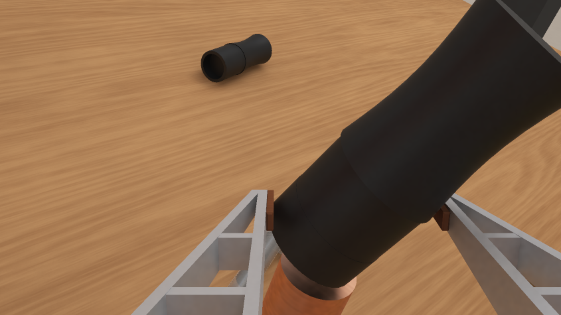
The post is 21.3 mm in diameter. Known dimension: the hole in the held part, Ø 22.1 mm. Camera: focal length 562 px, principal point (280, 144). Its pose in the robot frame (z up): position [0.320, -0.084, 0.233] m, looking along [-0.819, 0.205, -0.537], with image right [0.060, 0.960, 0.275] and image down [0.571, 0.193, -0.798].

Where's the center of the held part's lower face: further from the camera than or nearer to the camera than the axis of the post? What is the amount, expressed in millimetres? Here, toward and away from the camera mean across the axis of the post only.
2.9 mm nearer
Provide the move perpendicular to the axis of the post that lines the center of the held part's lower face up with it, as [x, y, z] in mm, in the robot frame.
[-0.8, 5.5, 0.0]
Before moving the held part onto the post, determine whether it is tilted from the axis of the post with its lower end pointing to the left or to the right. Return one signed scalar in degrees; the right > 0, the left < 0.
-20.7
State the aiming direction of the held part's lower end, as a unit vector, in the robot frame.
[-0.03, -0.37, -0.93]
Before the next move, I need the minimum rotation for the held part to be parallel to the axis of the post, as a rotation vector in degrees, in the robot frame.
[22, -2, 0]
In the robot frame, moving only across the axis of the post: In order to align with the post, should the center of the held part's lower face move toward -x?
yes
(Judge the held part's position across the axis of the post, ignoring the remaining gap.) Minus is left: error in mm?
-4.8 mm
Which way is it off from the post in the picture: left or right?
Left
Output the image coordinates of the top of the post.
(319, 268)
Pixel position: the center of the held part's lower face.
(311, 241)
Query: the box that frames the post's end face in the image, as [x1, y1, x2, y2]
[280, 239, 356, 300]
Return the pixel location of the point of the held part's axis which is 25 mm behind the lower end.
(378, 180)
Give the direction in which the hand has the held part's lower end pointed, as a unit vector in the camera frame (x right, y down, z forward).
[-0.62, 0.65, 0.44]
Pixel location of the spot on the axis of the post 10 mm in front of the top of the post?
(331, 242)
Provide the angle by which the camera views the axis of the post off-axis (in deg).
47.4
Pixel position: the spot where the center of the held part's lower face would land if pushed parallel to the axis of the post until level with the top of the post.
(299, 267)
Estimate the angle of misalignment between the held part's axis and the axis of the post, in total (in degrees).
22.0
